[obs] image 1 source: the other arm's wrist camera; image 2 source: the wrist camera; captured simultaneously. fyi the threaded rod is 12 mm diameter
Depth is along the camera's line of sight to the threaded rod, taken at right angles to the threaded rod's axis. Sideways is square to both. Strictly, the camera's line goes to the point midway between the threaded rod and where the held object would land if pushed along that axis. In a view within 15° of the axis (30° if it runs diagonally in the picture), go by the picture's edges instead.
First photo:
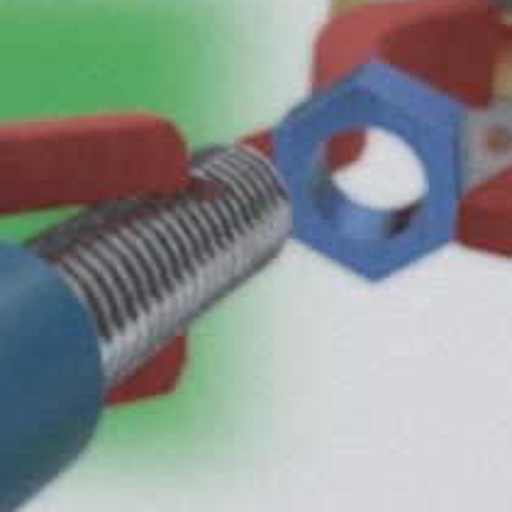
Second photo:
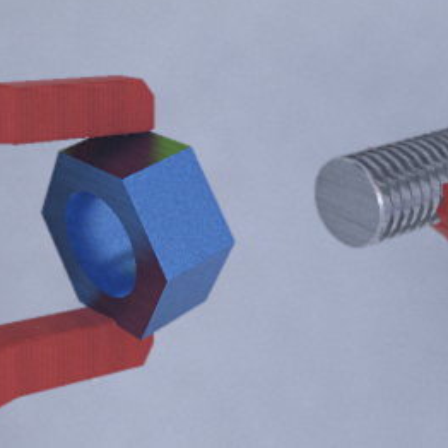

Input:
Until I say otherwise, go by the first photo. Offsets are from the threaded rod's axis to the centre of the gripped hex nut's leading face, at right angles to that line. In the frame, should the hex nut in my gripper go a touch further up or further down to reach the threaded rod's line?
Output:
up

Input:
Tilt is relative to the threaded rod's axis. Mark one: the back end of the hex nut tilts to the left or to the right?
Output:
left

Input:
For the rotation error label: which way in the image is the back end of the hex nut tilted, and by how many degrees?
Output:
Left, 9°

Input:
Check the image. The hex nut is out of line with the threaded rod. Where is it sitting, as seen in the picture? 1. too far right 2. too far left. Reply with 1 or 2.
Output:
1

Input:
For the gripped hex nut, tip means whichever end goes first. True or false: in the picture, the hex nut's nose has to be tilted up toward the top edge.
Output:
True

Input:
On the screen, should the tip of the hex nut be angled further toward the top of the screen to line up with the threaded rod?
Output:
Yes
